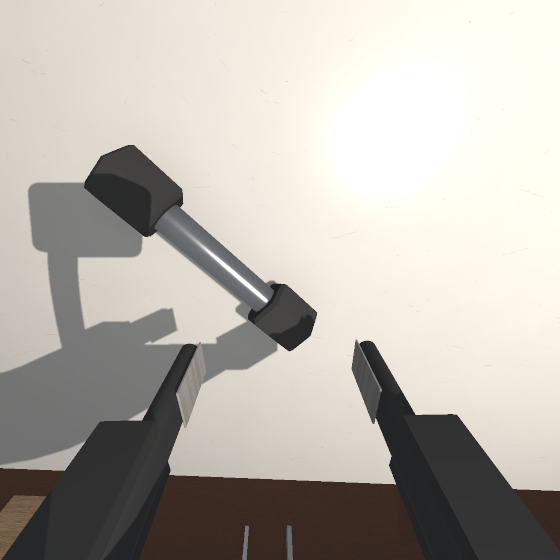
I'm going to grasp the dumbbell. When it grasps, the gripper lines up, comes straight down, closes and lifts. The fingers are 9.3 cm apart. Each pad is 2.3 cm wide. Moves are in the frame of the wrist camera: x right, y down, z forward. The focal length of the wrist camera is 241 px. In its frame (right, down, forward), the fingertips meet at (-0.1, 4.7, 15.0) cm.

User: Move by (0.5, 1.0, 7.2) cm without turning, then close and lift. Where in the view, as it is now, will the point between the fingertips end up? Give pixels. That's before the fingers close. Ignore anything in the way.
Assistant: (284, 341)

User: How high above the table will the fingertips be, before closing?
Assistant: 2.5 cm

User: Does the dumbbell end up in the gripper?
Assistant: No

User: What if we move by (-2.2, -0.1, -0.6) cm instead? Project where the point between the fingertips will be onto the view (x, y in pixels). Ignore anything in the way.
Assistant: (241, 357)
